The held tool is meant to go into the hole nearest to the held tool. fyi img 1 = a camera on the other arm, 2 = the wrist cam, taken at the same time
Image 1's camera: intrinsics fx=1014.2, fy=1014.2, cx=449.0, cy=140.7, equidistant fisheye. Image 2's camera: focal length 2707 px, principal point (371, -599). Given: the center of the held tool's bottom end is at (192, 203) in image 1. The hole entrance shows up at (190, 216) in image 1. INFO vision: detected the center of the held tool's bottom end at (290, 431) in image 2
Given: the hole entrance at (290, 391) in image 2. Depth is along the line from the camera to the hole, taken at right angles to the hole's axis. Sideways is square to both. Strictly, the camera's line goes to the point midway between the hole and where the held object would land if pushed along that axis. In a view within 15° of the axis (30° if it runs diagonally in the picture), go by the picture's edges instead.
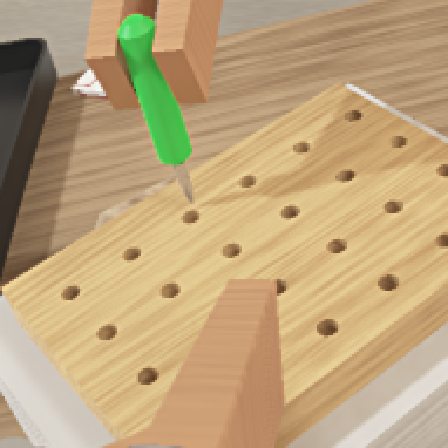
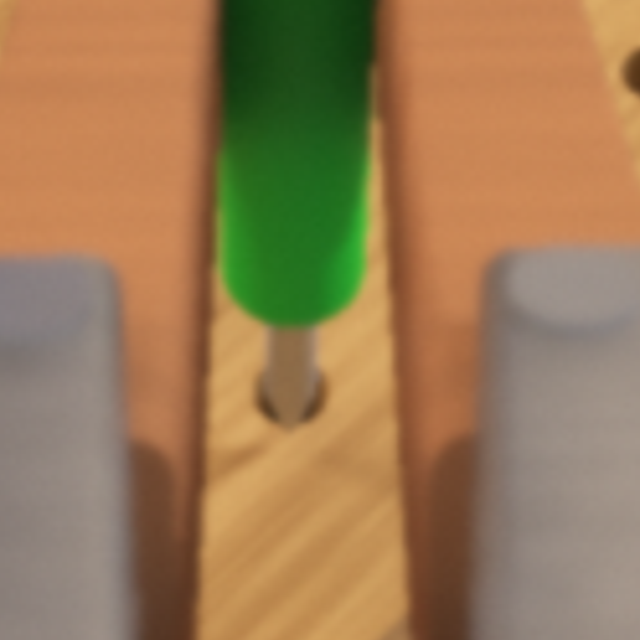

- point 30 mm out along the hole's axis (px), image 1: (160, 117)
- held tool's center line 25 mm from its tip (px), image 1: (165, 123)
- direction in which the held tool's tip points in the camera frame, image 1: [0.09, 0.78, 0.62]
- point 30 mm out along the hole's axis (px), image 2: (287, 75)
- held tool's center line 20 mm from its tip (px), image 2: (294, 221)
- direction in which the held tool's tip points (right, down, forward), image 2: [-0.03, 0.81, 0.58]
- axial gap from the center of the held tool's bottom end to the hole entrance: 1 mm
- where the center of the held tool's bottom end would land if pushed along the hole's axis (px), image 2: (290, 441)
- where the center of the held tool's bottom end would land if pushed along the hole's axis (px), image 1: (193, 207)

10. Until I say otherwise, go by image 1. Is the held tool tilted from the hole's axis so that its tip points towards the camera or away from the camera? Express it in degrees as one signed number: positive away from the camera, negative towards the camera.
1

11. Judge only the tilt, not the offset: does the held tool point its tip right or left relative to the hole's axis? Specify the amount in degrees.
1 degree right

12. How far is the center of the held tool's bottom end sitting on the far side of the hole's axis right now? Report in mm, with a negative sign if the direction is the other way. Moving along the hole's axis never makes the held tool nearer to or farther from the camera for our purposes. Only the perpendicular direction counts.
3

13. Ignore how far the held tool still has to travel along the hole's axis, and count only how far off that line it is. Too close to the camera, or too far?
Too far.
